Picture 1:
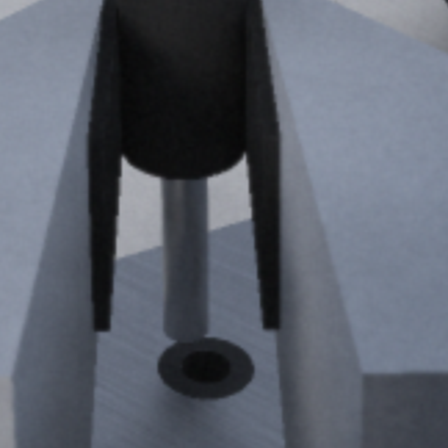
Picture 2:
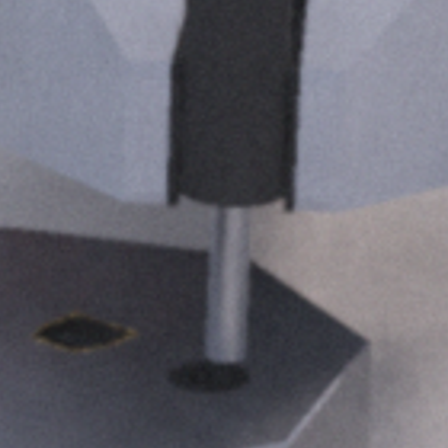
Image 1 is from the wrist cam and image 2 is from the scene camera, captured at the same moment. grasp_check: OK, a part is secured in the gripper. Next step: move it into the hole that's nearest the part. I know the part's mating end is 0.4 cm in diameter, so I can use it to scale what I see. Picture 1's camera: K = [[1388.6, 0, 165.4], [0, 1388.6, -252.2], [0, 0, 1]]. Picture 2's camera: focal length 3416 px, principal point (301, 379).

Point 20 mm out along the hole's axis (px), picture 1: (210, 155)
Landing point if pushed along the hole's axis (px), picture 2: (225, 382)
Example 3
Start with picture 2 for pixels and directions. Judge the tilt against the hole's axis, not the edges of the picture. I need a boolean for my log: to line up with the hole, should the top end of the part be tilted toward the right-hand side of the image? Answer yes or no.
no
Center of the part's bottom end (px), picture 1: (186, 333)
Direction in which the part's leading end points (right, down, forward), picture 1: [0.01, 0.97, 0.23]
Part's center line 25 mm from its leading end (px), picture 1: (182, 70)
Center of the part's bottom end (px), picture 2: (225, 360)
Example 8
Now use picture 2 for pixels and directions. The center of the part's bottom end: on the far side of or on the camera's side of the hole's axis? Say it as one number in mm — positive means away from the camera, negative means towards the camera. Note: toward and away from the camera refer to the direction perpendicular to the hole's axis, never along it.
-1
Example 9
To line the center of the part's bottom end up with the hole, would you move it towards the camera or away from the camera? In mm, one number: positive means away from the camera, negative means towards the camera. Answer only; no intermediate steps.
+1
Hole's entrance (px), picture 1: (205, 367)
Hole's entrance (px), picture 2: (209, 377)
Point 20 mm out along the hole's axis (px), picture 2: (209, 192)
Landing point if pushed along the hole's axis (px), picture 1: (185, 358)
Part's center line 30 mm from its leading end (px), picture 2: (236, 75)
